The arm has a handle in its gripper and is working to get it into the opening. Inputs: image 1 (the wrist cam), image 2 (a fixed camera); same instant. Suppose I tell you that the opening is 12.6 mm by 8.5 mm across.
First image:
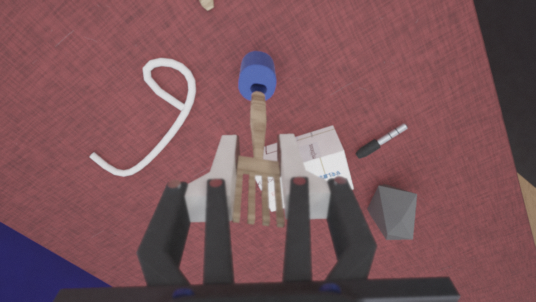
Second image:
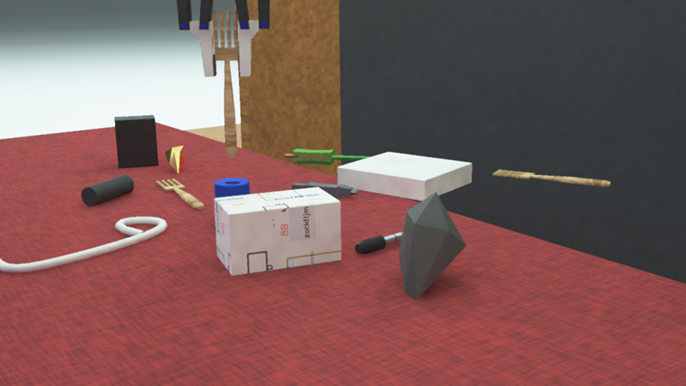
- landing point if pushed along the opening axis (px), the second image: x=232, y=181
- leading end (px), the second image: x=231, y=156

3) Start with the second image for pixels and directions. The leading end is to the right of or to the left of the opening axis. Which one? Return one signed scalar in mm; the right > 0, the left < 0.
0.3
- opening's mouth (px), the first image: x=258, y=89

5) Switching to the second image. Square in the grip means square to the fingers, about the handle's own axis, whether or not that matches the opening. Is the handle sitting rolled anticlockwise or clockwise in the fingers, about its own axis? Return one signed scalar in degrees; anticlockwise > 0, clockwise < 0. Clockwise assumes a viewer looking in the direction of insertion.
-11.2
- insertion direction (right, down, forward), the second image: [0.01, 0.97, 0.25]

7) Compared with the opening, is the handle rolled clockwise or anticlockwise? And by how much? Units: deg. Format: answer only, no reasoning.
0.0°
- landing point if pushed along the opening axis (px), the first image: x=258, y=82
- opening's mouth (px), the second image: x=232, y=182
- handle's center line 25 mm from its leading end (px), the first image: x=258, y=110

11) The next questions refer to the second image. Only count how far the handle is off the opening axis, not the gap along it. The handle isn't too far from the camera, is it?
Yes, it is.

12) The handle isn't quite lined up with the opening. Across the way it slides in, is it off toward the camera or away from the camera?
away
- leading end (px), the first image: x=258, y=93
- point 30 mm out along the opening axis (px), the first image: x=258, y=106
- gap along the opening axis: 20.3 mm
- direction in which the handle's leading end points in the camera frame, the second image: [0.01, 0.97, 0.25]
